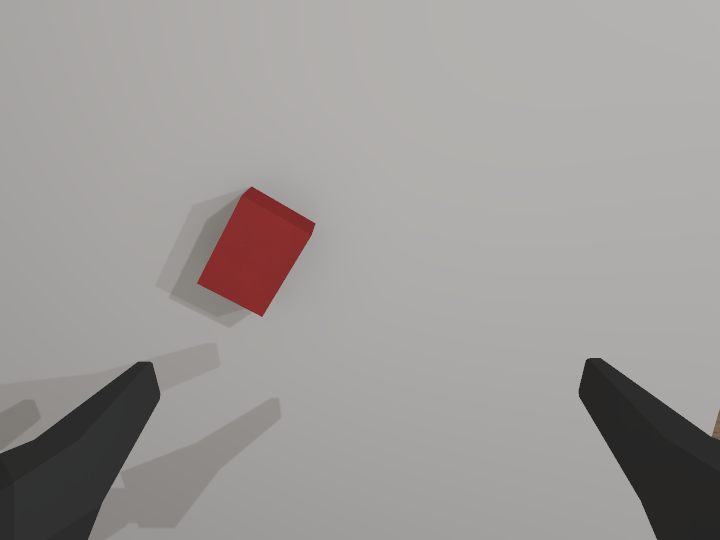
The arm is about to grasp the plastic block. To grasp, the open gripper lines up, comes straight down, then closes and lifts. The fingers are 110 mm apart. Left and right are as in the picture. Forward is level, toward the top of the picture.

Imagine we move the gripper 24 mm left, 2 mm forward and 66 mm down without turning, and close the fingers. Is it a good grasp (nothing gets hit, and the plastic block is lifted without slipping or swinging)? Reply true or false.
true
